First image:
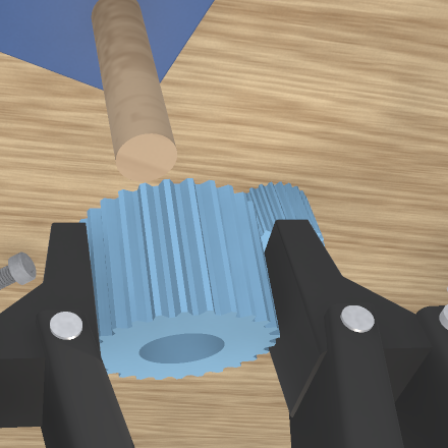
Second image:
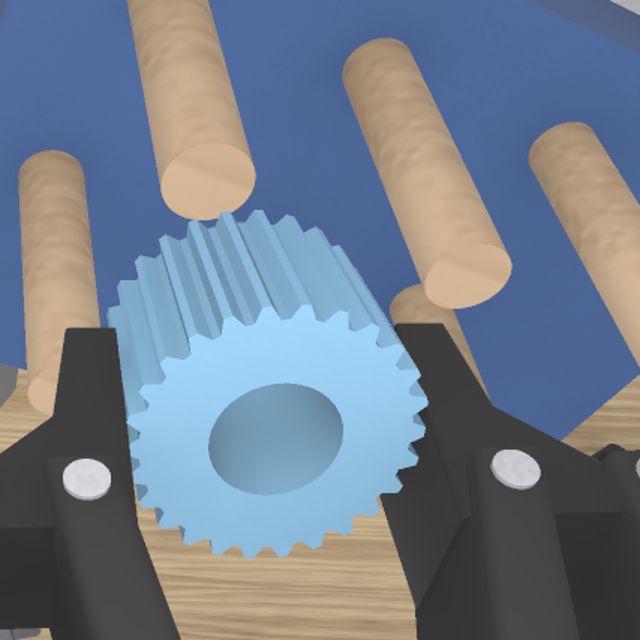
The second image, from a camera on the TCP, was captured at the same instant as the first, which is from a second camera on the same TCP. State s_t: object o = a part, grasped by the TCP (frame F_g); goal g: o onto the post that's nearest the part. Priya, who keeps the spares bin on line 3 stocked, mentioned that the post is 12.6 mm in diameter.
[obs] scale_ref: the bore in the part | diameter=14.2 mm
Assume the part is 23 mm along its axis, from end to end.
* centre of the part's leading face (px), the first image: (165, 227)
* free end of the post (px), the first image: (146, 158)
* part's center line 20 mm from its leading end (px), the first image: (179, 331)
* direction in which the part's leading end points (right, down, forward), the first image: [-0.06, -0.90, 0.44]
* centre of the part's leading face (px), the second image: (235, 332)
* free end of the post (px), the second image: (208, 182)
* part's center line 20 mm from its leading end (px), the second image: (269, 424)
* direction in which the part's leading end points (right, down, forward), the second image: [-0.07, -0.54, 0.84]
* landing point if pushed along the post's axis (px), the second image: (207, 207)
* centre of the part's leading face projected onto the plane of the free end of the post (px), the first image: (146, 142)
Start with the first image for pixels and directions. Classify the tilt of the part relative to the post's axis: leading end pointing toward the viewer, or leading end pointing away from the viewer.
toward
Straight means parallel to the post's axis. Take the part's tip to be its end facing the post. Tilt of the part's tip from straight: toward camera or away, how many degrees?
Toward, 15°
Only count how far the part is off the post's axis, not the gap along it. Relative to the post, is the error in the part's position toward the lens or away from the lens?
Toward the lens
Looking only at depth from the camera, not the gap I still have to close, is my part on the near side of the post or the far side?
It's on the near side.
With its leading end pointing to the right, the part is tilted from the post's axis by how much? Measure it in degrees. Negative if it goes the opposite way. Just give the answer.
4
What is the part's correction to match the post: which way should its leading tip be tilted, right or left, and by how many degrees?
Left, 4 degrees
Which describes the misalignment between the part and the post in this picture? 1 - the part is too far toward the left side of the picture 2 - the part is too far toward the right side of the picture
2
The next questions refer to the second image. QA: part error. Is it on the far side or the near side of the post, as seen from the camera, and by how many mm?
Far side, 4.0 mm
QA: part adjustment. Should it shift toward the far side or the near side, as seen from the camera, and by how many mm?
Near side, 4.0 mm
